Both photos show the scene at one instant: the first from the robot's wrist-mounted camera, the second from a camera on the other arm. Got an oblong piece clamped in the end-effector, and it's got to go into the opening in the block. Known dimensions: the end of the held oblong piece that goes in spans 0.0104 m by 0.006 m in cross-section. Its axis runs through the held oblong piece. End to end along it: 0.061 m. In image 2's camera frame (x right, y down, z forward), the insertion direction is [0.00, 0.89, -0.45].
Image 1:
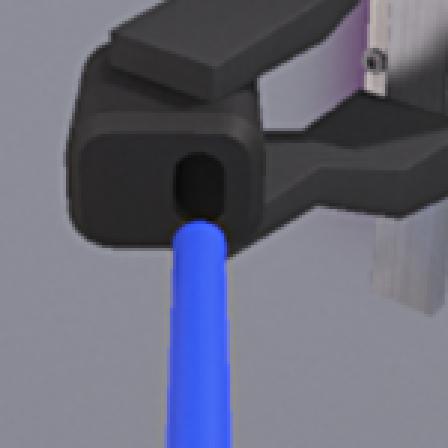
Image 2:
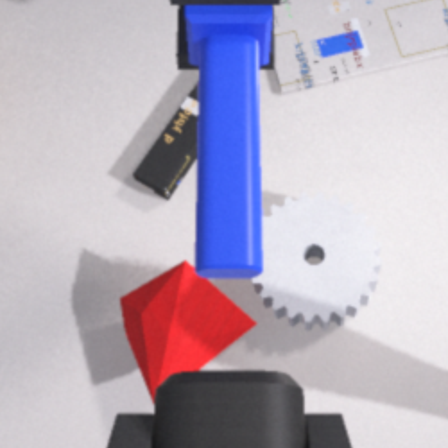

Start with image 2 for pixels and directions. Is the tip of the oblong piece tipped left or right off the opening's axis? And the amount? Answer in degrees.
0°

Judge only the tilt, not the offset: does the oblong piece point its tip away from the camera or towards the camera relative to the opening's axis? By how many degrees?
0°

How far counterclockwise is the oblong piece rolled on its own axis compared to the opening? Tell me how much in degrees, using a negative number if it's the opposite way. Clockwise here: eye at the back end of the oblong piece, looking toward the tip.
0
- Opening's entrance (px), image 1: [199, 191]
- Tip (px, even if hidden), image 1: [199, 258]
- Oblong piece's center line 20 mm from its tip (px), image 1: [199, 369]
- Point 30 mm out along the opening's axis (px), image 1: [199, 336]
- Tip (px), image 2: [228, 273]
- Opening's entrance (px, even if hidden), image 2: [228, 378]
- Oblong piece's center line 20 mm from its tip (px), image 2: [228, 155]
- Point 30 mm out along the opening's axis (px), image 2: [228, 184]
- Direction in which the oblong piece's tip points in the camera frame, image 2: [0.00, 0.89, -0.45]
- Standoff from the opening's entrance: 15.3 mm
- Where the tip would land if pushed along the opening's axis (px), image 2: [228, 378]
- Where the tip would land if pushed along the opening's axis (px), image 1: [199, 191]
